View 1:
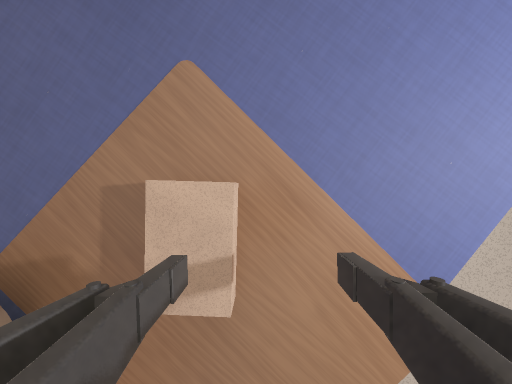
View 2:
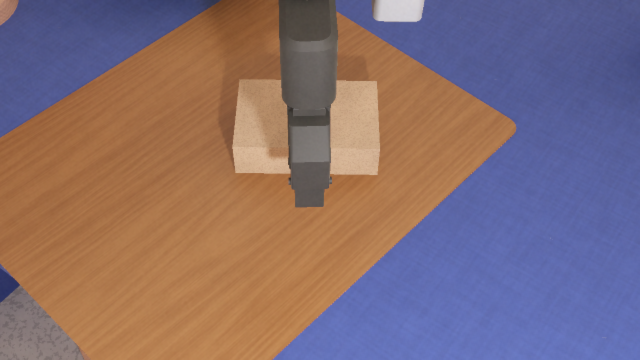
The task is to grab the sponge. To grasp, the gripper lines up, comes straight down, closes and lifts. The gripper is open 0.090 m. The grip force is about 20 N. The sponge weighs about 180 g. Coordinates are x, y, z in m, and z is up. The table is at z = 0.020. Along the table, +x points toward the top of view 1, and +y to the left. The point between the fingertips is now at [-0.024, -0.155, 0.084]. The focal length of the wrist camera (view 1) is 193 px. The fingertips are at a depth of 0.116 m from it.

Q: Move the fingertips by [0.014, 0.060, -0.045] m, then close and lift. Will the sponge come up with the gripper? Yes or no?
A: Yes
